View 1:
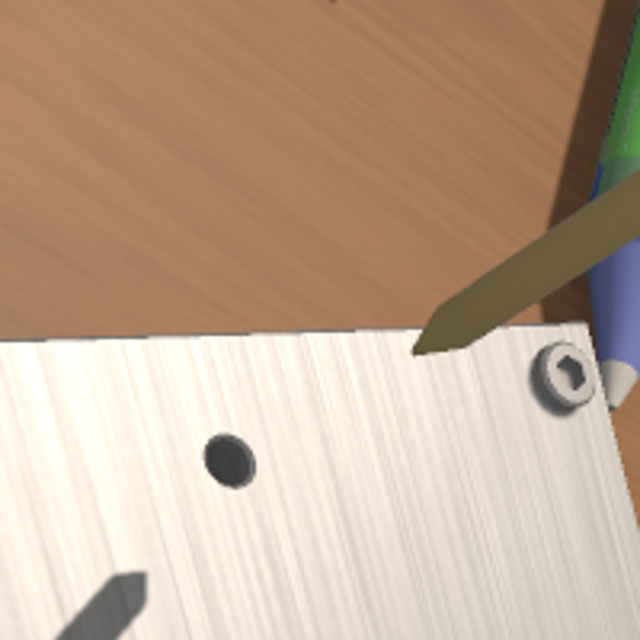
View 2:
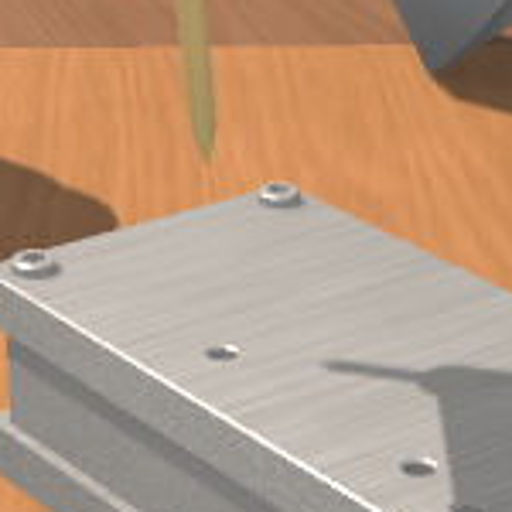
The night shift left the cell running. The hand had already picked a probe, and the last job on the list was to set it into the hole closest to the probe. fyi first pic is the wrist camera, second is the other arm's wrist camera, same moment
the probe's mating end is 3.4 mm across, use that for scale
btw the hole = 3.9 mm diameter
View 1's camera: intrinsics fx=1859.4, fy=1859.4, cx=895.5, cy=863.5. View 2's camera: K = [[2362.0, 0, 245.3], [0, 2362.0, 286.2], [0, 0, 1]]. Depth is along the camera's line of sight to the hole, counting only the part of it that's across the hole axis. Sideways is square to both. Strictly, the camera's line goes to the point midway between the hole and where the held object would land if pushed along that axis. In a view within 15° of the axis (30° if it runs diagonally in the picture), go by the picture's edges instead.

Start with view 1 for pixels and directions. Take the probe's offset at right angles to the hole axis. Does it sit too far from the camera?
Yes.
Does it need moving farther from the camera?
No.
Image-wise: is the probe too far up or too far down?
Too far up
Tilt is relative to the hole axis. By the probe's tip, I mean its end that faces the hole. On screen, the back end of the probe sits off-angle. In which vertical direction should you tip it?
Down
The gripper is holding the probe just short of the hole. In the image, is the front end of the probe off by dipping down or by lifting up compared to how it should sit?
down
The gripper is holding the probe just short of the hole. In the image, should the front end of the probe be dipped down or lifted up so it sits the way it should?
up
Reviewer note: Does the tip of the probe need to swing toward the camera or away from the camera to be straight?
The tip needs to swing 4° away from the camera.
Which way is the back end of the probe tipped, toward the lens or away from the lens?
Away from the lens
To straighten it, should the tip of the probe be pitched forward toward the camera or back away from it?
The tip should be pitched back away from the camera.
